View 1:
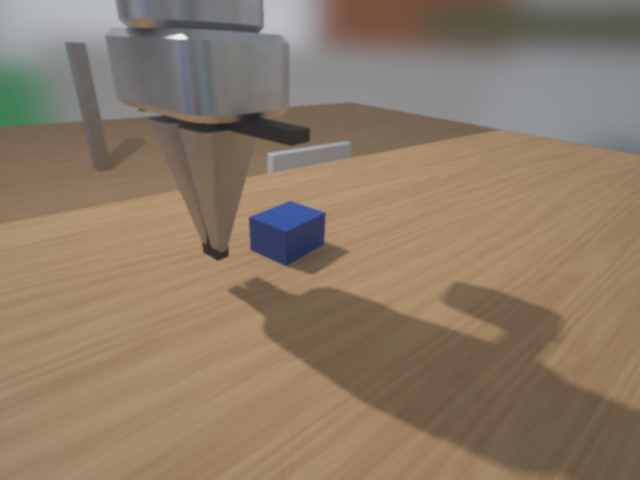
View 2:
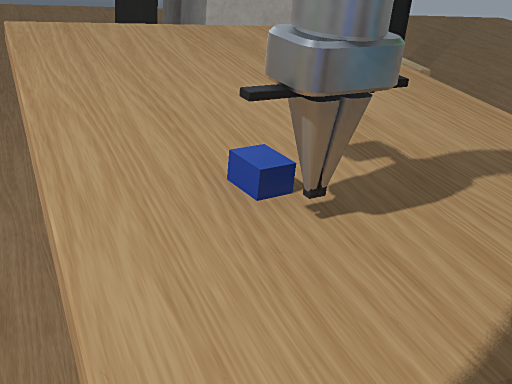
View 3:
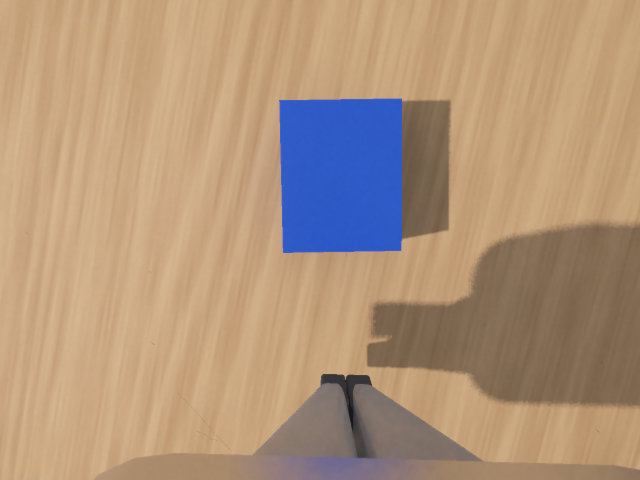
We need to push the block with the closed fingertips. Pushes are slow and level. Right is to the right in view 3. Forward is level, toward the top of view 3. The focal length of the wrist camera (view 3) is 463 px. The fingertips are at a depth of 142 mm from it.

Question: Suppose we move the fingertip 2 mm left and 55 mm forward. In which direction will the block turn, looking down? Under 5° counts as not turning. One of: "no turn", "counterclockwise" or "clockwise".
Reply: no turn
